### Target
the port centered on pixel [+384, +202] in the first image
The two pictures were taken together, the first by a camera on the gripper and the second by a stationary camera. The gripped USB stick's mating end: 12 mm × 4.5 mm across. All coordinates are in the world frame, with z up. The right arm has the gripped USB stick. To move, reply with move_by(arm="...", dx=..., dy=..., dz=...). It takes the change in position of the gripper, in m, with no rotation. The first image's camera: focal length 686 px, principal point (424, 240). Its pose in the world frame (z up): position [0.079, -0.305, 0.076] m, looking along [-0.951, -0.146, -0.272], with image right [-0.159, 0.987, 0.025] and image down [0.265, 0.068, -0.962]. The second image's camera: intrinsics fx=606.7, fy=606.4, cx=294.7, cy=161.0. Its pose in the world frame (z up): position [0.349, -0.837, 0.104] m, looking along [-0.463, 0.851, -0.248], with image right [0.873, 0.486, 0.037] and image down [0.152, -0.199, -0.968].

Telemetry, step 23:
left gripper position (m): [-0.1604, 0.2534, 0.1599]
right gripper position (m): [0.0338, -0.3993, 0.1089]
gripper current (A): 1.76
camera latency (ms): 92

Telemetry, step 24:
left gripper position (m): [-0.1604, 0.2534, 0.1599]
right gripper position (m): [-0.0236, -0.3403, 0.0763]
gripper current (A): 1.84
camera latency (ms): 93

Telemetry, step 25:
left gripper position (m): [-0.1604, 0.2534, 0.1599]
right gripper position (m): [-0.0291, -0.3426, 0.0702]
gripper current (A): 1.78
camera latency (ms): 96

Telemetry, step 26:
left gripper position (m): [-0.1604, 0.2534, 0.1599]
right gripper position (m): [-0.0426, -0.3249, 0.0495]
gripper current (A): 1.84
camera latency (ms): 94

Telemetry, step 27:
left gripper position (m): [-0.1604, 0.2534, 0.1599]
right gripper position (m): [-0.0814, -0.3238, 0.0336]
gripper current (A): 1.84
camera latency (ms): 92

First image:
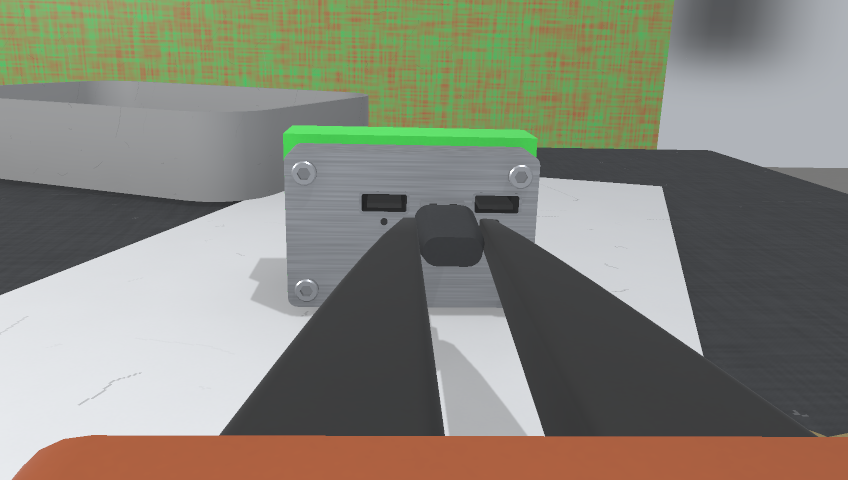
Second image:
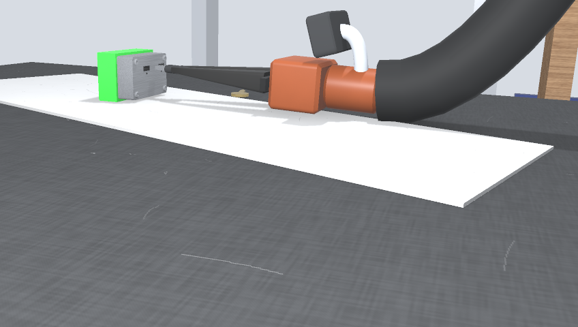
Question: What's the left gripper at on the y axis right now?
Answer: 0.2534 m

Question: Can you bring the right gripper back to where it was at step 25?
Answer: move_by(arm="right", dx=0.0523, dy=-0.0188, dz=0.0366)

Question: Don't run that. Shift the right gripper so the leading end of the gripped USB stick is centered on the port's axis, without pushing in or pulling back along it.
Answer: move_by(arm="right", dx=0.0033, dy=-0.0152, dz=-0.0001)
